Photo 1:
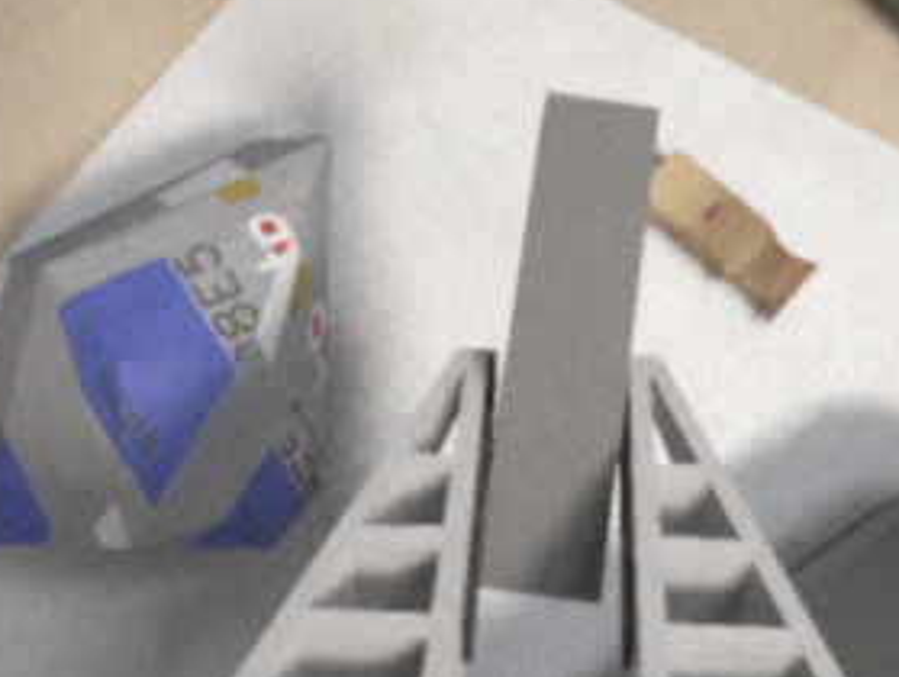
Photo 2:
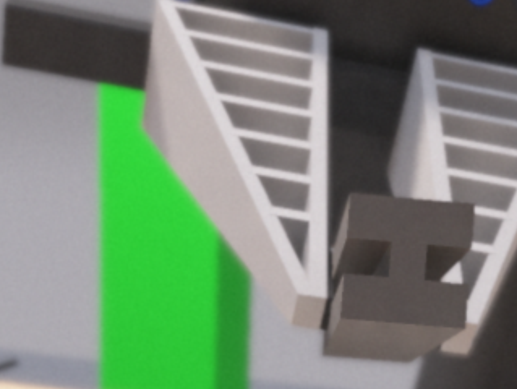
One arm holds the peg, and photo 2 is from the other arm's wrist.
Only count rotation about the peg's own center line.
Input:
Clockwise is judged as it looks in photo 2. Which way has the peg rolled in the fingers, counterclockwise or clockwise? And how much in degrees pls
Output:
4° counterclockwise
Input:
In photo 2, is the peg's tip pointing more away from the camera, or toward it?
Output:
Toward
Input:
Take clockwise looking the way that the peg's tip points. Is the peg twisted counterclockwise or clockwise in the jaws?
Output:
Clockwise
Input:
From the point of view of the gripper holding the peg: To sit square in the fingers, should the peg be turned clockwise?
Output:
No
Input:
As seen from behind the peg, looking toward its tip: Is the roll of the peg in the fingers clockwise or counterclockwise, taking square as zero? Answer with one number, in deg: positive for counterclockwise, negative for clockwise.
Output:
-4
